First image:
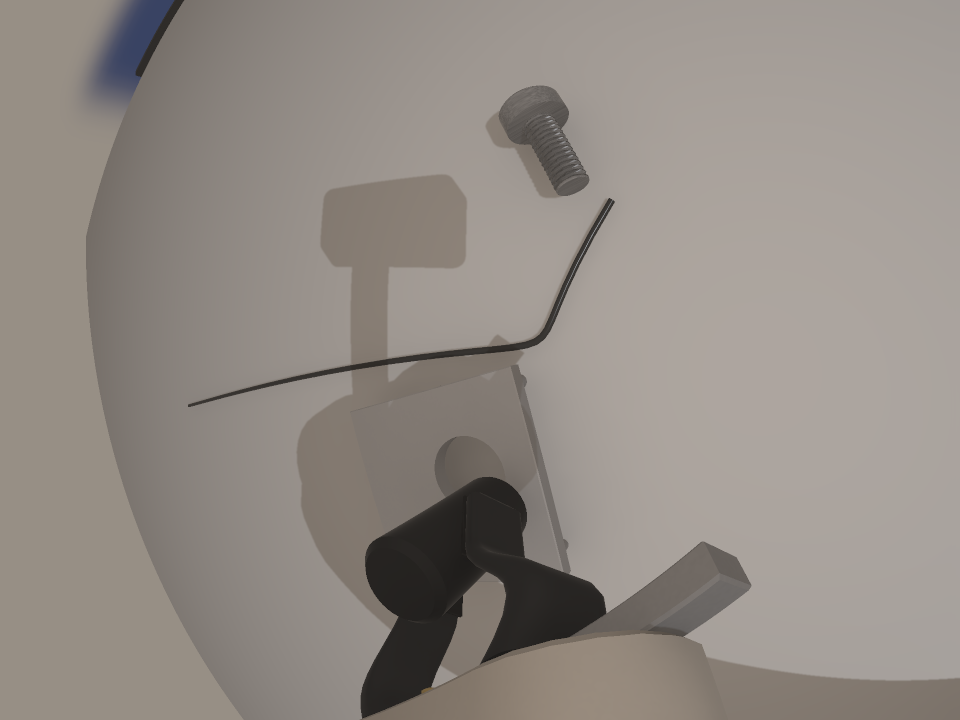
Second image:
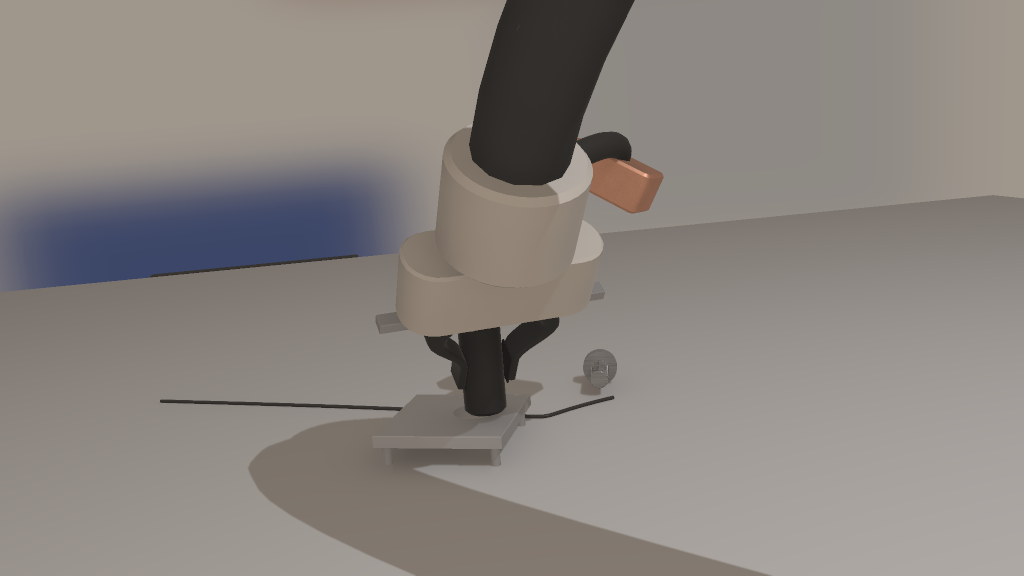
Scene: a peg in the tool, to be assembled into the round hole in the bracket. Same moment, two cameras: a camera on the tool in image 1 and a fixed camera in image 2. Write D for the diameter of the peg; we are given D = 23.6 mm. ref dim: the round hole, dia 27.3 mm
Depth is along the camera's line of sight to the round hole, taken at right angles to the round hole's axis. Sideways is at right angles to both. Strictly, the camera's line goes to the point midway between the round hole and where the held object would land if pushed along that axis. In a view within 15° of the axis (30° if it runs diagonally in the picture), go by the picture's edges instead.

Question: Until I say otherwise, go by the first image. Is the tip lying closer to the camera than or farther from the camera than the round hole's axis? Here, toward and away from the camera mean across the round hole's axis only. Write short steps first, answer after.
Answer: The first image: tip at (495, 509), round hole at (468, 475)
The second image: tip at (486, 410), round hole at (476, 410)
Let g be the gap along the axis, d the offset away from the first image's camera, and s the offset downward in the first image
s ≈ 14.3 mm
In the first image it looks -1.5 mm out along the axis: 0.57 g + 0.82 d - 0.07 s = -1.5
In the second image it looks -0.3 mm out along the axis: 0.95 g - 0.04 d - 0.31 s = -0.3
Solving: g = 4.2 mm, d = -3.5 mm
Final answer: closer
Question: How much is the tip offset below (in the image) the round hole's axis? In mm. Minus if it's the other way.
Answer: +14.3
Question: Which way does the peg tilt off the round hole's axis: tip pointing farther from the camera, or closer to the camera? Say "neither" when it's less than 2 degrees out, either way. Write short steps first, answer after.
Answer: If it were straight, the peg would be seen about 35° from end-on
It's seen about 35° from end-on
Its rear end leans 35 - 35 = 0°
Final answer: neither
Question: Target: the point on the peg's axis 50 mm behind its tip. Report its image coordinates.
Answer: (398, 585)
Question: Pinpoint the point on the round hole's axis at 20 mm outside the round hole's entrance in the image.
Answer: (435, 494)
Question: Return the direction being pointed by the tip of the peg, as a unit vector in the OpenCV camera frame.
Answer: [0.46, -0.06, 0.88]
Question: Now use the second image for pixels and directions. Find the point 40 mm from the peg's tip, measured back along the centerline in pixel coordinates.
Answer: (479, 341)
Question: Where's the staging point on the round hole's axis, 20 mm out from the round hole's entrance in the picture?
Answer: (473, 377)
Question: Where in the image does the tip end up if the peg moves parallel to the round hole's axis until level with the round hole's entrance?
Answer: (486, 417)
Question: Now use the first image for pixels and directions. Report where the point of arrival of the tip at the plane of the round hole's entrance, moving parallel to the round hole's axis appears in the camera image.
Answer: (500, 504)
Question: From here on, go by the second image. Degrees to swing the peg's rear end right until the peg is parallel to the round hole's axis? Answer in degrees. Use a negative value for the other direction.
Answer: 0
